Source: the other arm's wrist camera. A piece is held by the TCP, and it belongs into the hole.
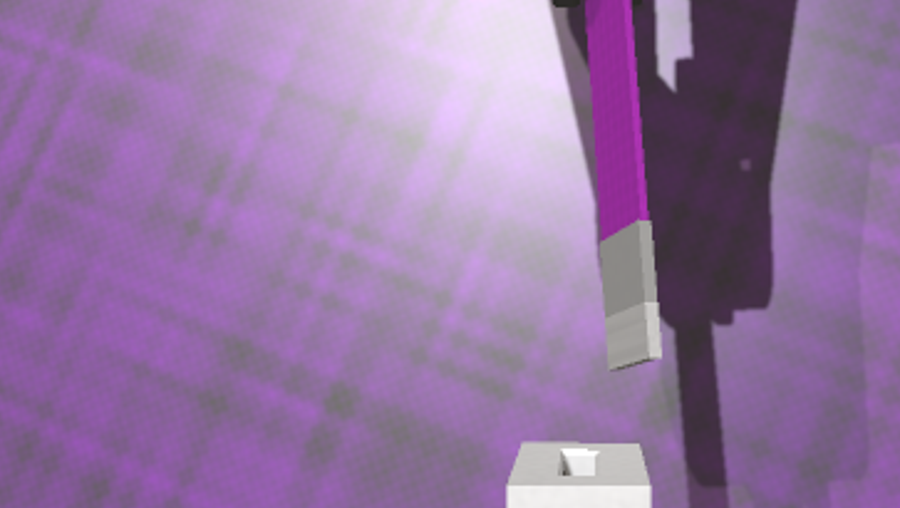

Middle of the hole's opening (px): [579, 462]
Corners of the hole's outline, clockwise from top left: [565, 451], [595, 451], [595, 474], [562, 474]
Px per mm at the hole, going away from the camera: 2.8
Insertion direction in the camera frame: [0.00, 1.00, 0.01]
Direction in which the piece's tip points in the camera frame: [0.06, 0.98, -0.21]
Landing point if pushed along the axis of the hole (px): [634, 450]
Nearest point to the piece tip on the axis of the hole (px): [579, 370]
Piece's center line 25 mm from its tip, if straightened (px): [633, 23]

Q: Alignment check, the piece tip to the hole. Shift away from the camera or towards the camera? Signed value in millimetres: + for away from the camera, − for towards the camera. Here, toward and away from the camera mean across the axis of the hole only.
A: -4.6

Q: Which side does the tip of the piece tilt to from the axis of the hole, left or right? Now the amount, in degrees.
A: Right, 4°

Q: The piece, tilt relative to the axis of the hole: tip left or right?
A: Right

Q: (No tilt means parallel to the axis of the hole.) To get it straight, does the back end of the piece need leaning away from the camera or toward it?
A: Toward the camera

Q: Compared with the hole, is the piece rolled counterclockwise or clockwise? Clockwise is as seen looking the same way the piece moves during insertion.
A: Counterclockwise

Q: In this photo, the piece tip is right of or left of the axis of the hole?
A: Right

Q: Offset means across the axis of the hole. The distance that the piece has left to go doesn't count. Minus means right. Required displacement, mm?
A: 3.9 mm
